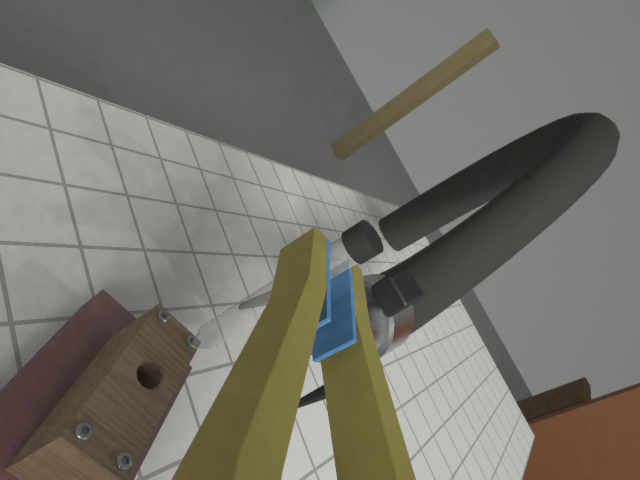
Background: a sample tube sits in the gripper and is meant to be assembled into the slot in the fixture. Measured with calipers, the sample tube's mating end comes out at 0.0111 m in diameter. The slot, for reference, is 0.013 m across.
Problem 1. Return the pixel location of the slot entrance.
(150, 374)

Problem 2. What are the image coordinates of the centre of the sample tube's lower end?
(194, 345)

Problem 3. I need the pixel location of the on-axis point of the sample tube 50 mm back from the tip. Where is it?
(277, 294)

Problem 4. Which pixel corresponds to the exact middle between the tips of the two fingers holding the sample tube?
(321, 260)

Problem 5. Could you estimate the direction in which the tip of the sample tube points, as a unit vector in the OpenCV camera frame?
[-0.76, 0.50, 0.41]

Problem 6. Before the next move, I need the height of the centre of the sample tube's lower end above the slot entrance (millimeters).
31.5 mm

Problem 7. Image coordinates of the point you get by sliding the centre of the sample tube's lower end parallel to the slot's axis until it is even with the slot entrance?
(150, 372)

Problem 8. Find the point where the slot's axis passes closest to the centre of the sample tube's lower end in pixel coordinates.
(194, 347)

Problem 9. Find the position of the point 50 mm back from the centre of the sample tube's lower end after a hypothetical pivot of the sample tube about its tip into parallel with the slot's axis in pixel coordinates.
(277, 294)

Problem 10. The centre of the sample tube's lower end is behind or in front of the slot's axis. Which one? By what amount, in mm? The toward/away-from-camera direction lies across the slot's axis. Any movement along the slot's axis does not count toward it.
Behind, 0.5 mm

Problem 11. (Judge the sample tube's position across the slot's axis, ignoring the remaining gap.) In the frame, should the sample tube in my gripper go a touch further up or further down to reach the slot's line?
down

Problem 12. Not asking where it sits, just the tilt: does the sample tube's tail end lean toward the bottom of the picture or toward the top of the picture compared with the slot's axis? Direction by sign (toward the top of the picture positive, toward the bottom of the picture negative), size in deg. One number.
0
